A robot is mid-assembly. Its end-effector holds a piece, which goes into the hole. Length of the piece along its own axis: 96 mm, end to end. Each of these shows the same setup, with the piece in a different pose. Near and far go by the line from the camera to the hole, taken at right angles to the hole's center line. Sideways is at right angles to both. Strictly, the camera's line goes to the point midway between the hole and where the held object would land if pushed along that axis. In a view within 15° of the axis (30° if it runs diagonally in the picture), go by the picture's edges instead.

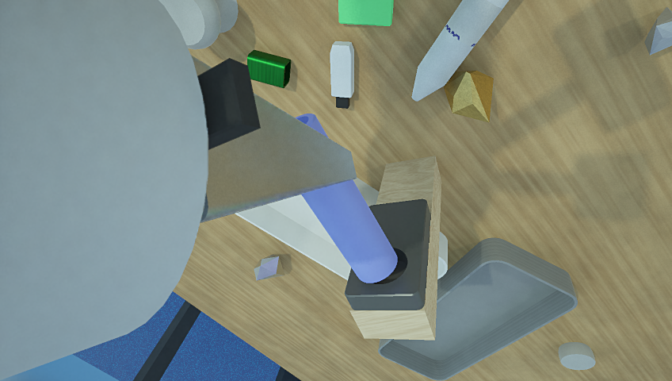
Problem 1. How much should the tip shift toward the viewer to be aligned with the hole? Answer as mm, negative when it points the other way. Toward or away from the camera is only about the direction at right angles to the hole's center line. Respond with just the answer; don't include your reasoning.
-2.7

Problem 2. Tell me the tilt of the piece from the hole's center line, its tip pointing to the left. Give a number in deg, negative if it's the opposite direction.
-7.3

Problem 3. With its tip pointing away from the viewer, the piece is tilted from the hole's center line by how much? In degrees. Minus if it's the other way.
-3.1

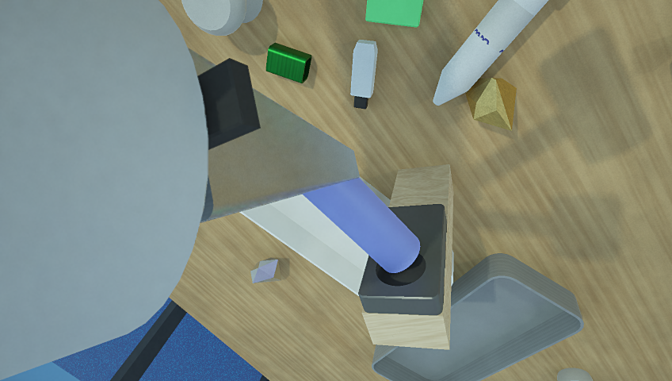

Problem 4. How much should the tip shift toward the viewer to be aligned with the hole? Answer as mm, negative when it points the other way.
4.7

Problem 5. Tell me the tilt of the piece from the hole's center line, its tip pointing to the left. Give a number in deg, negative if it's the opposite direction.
-24.9

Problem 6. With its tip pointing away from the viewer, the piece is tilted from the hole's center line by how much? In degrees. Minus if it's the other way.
1.1

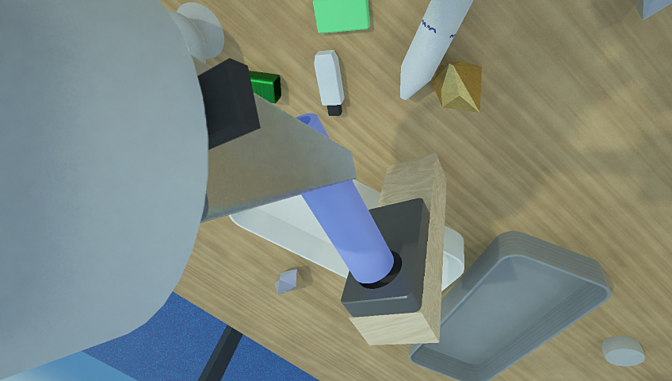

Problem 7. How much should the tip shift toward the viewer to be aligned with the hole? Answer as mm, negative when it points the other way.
2.0

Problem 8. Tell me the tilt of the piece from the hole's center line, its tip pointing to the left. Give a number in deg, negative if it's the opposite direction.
1.6

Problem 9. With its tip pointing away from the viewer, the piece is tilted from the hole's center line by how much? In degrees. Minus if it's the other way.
1.3

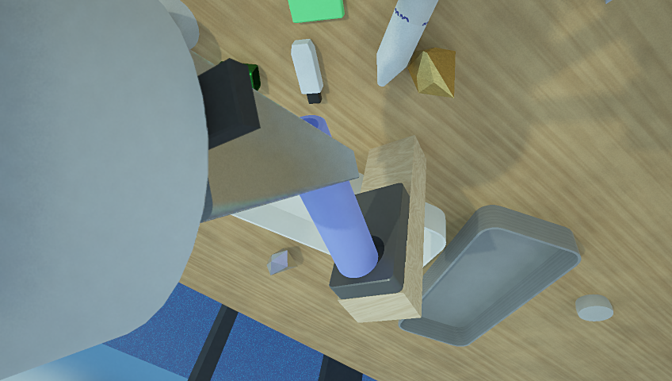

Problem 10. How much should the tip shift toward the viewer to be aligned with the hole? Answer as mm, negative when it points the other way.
-4.0

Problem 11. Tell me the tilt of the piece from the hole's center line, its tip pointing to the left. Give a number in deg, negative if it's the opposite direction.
8.9

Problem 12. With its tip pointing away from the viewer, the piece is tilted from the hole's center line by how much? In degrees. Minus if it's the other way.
6.7
